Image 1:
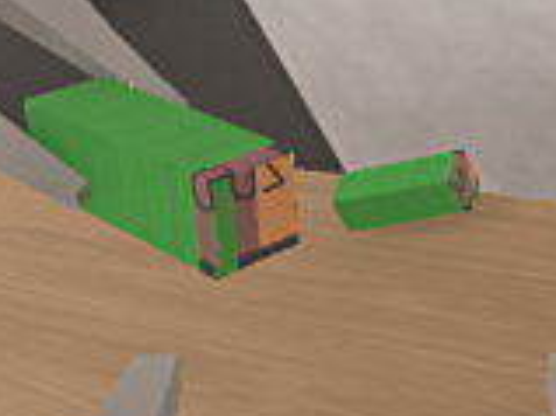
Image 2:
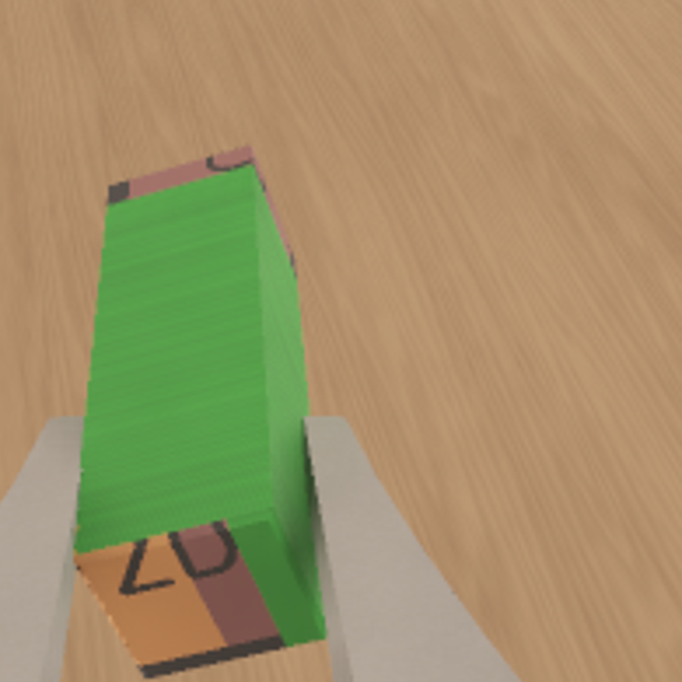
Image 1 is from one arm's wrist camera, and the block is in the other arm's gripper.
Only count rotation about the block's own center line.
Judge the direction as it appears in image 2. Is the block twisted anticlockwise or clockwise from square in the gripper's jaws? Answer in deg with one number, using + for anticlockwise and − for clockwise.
19
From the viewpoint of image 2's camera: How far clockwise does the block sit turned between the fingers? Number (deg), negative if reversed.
-19
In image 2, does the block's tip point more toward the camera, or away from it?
Away
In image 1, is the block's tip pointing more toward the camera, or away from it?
Toward
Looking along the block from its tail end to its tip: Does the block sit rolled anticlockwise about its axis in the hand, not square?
Yes
